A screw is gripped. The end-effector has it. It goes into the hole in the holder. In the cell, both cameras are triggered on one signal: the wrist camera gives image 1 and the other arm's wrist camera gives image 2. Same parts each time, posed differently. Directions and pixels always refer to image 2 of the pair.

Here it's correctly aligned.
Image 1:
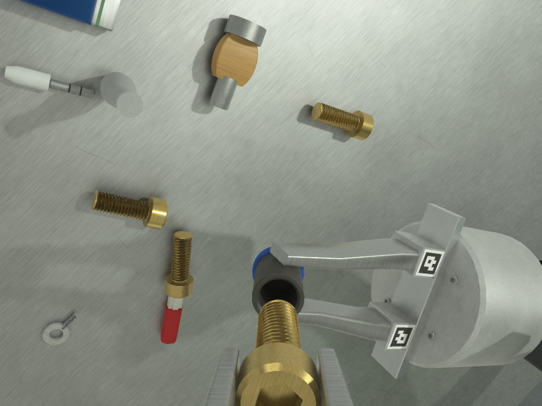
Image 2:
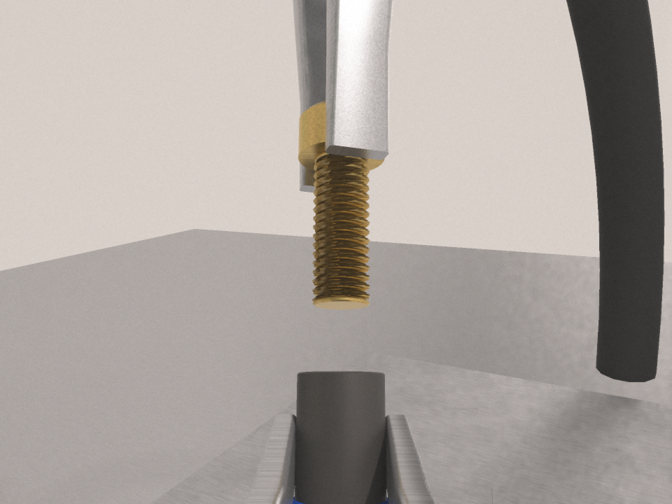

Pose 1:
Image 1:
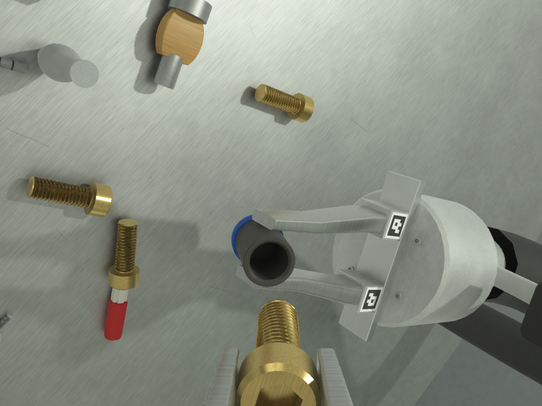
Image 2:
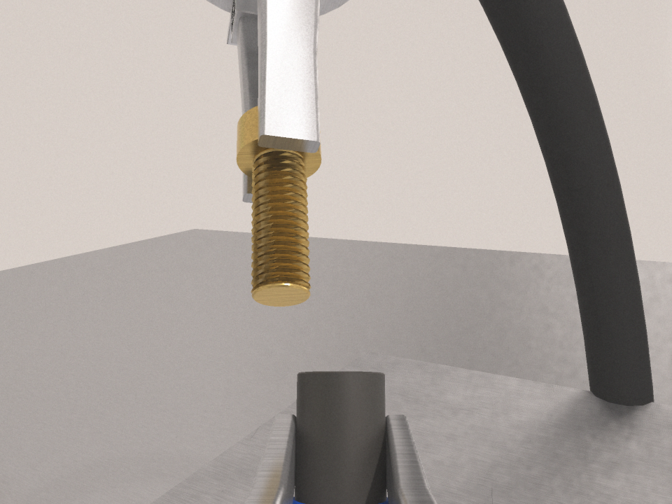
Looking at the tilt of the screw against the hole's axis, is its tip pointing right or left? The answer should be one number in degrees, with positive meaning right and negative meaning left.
2.8
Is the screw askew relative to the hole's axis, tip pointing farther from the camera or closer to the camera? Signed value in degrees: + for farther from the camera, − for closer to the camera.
-11.0
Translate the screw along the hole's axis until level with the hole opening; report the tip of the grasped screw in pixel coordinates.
(279, 372)
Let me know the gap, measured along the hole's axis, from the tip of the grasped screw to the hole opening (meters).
0.0193 m

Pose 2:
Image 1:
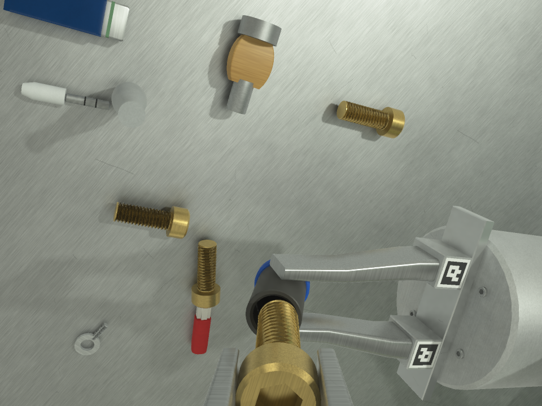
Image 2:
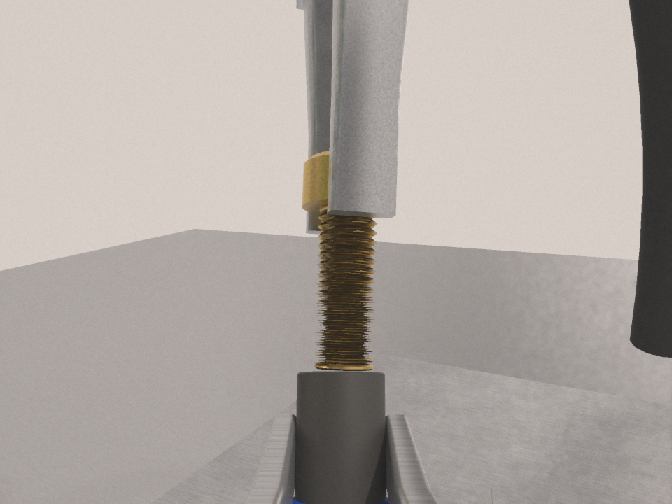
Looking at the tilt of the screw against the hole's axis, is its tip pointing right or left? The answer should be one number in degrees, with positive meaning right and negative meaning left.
-1.5
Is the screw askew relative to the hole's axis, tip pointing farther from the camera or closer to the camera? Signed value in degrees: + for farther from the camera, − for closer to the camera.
6.2
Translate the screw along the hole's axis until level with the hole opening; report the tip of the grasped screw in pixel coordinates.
(343, 372)
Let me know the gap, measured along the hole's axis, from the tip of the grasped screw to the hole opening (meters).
0.0010 m

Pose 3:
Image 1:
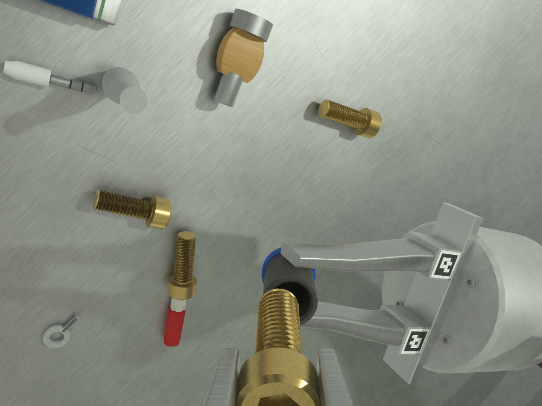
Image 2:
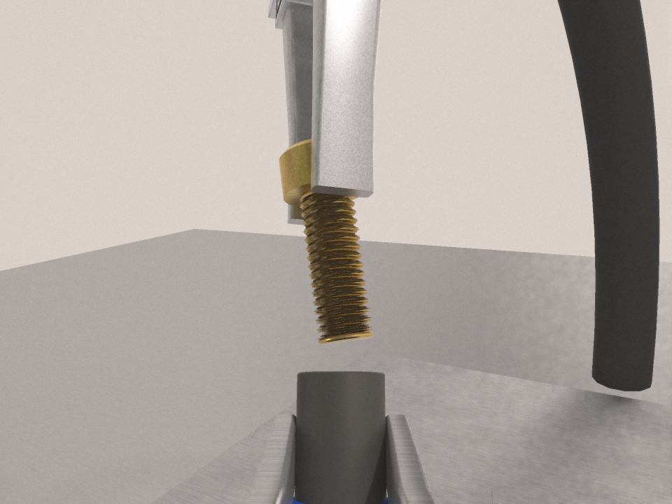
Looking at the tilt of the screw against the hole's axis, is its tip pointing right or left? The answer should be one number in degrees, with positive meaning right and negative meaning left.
8.0
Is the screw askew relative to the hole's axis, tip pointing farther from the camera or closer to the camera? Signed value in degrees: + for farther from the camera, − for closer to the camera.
2.3
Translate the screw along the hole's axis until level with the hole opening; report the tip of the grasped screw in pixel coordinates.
(346, 373)
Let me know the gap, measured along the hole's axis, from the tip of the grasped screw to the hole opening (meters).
0.0089 m
